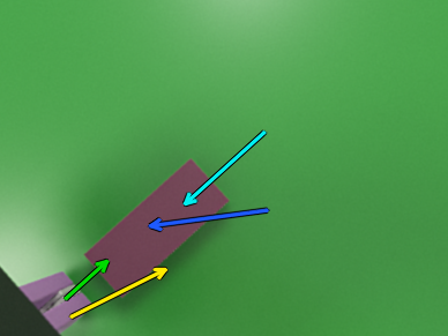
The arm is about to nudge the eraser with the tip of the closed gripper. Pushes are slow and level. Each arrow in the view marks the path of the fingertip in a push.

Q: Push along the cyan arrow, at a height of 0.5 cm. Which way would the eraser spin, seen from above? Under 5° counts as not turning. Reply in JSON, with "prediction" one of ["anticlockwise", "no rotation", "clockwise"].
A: {"prediction": "no rotation"}
